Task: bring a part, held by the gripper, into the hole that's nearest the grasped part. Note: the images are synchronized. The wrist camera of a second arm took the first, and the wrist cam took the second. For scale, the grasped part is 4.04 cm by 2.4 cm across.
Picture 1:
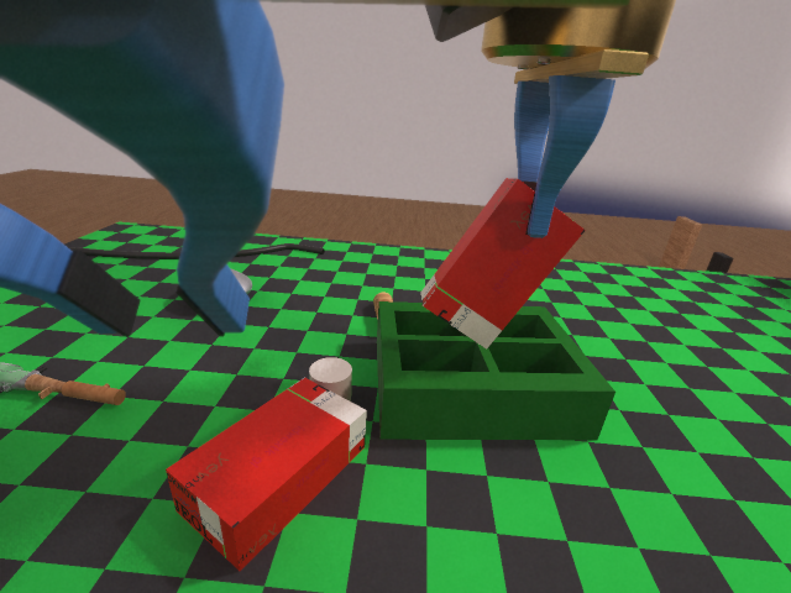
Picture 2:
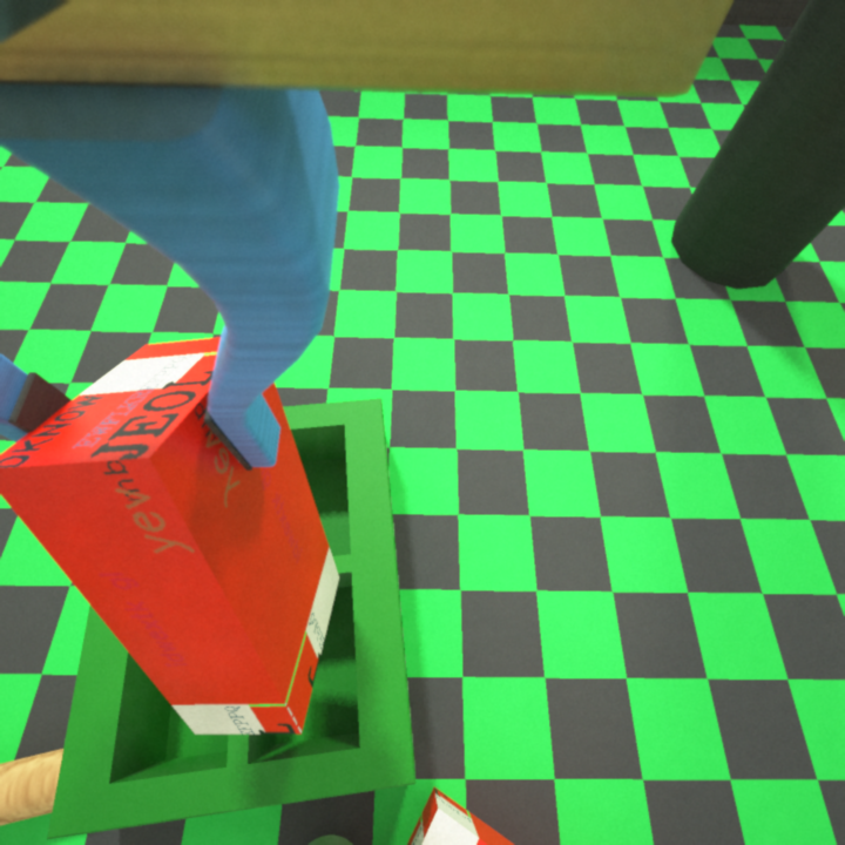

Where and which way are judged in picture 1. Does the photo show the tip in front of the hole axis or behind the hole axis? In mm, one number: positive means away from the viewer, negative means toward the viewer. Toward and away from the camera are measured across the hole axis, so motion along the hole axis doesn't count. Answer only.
3
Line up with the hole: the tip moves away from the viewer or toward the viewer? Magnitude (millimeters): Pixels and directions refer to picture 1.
3 mm toward
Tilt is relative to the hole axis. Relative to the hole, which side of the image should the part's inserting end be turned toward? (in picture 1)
Right
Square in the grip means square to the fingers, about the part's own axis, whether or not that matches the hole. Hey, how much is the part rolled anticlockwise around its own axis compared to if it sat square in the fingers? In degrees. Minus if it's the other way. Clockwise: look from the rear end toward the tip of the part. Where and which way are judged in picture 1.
-4.5
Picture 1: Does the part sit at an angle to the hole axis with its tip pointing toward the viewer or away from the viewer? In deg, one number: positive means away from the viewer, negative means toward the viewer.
-13.7
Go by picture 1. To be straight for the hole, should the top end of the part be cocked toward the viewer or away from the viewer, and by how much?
Toward the viewer, 13.7°
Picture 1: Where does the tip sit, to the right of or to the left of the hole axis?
right
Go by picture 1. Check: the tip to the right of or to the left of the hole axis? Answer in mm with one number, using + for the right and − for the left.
3
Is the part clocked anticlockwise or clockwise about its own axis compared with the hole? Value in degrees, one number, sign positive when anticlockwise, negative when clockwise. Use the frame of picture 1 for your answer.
-8.0
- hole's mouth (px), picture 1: (441, 355)
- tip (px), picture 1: (452, 319)
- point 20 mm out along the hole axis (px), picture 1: (445, 323)
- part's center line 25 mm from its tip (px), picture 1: (481, 282)
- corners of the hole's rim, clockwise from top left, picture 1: (397, 339), (476, 341), (489, 372), (401, 370)
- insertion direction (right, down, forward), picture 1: [-0.07, 0.90, 0.44]
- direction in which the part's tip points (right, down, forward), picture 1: [-0.57, 0.78, 0.25]
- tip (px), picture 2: (276, 645)
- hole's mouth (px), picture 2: (303, 660)
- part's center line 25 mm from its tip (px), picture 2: (244, 580)
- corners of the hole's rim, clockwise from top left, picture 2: (254, 582), (351, 571), (360, 748), (247, 764)
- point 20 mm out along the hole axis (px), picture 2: (287, 660)
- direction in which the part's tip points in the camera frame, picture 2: [0.12, 0.83, 0.54]
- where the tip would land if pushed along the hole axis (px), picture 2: (294, 646)
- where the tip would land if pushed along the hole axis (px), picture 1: (447, 352)
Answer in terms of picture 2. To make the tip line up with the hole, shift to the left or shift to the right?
right
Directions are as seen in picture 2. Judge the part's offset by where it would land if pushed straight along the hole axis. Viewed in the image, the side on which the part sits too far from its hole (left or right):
Left
